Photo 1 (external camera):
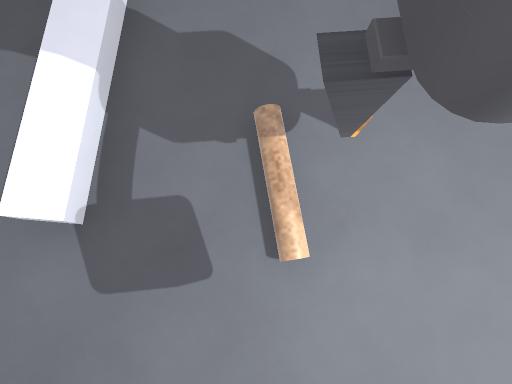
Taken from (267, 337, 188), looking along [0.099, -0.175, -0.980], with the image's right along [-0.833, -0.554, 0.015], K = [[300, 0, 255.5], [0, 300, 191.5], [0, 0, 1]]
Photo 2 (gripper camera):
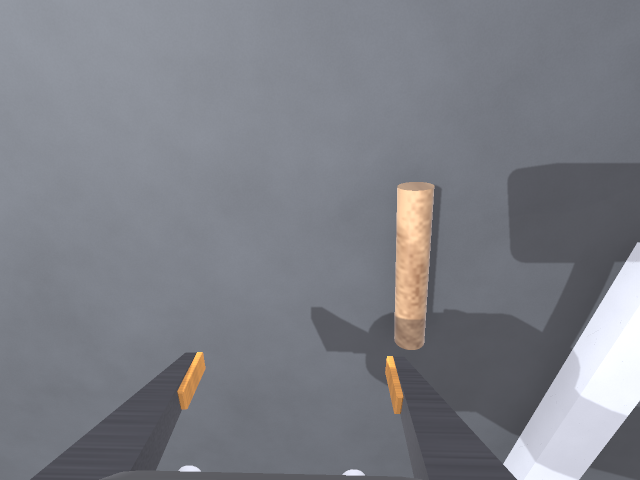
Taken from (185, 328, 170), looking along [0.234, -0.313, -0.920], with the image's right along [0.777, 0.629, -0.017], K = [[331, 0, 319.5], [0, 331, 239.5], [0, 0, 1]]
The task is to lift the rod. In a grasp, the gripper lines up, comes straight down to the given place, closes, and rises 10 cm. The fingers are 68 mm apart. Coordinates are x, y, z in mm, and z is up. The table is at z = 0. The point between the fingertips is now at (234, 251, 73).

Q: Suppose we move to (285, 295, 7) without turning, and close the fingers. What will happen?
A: It's held firmly, and lifts cleanly.
